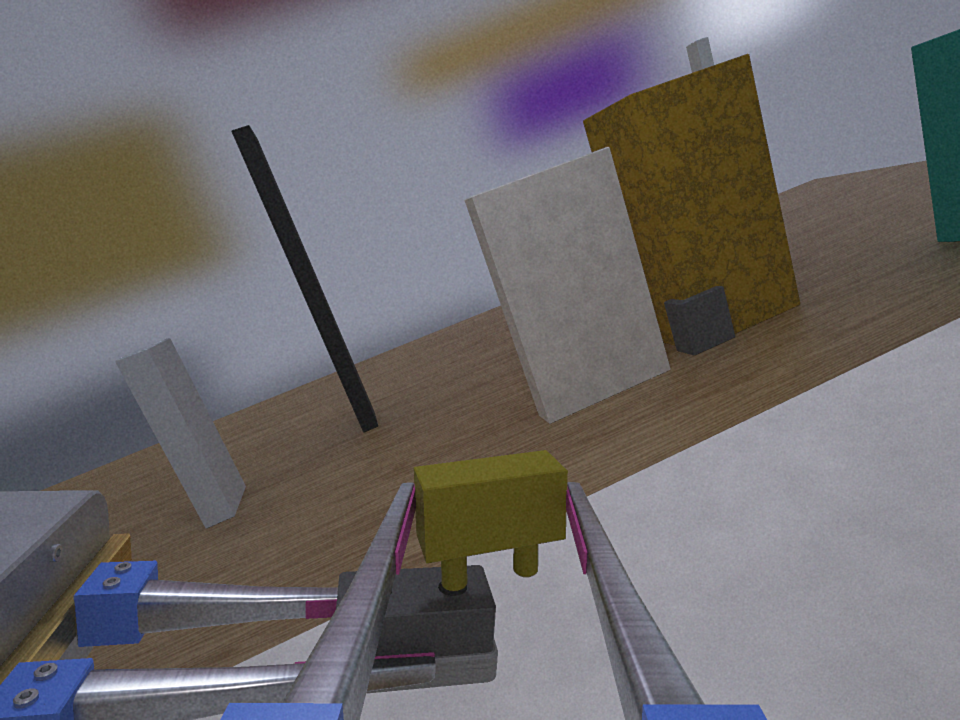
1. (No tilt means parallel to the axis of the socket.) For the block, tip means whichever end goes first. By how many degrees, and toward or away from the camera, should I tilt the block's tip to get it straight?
1.5 degrees, toward the camera.
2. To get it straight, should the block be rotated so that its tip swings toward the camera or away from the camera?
Toward the camera
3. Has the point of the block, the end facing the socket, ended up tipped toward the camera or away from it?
Away from it
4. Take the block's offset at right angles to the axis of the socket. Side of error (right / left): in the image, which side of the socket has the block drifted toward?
Right
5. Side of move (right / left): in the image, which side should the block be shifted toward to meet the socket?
Left
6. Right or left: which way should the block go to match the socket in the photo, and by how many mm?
Left, 22.4 mm
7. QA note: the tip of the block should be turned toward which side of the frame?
Left
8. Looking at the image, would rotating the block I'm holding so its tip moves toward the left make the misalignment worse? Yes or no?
No
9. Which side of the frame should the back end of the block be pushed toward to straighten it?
Right
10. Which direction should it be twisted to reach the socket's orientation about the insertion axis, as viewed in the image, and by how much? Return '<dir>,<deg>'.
clockwise,5.6
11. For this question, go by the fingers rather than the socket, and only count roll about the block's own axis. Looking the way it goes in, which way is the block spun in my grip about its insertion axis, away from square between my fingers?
Counterclockwise
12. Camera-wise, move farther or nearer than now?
Nearer
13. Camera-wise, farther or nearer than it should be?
Farther
